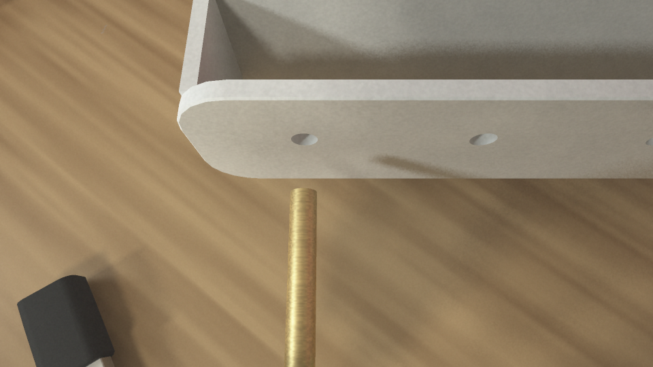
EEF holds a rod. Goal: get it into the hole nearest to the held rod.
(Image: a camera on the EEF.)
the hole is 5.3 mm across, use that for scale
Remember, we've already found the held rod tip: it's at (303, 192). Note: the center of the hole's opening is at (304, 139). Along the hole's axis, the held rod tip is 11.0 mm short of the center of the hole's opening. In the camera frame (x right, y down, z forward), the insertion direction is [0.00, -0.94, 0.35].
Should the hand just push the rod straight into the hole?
Yes. It's lined up and straight, so guide it straight in.
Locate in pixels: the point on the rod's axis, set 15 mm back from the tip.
(301, 274)
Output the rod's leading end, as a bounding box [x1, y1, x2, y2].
[290, 188, 317, 196]
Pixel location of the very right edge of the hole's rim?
(317, 139)
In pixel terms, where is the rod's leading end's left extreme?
(290, 192)
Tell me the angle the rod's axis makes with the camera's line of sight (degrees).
72°
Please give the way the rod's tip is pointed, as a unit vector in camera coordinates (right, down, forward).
[0.00, -0.94, 0.35]
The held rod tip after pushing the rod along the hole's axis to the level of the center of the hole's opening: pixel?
(304, 139)
